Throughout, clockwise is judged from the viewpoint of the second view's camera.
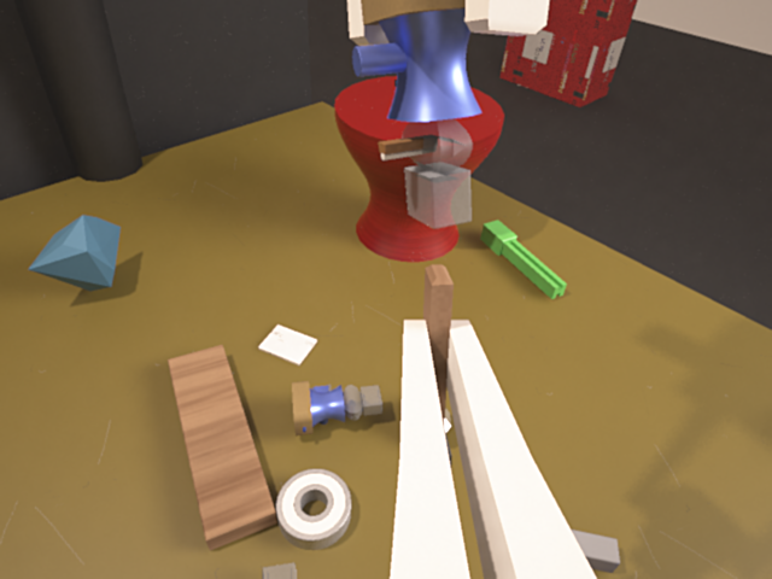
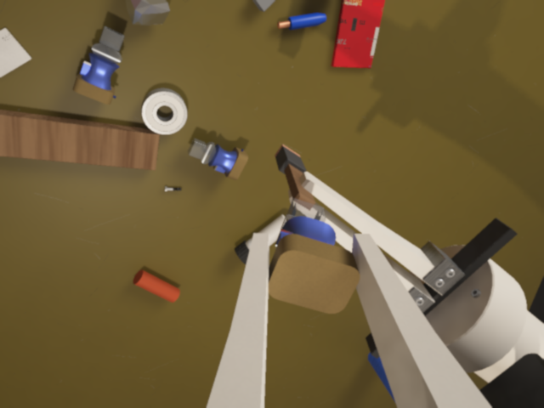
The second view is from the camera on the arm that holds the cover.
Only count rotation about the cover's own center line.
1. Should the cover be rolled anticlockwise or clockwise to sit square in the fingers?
anticlockwise

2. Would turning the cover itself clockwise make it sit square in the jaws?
no
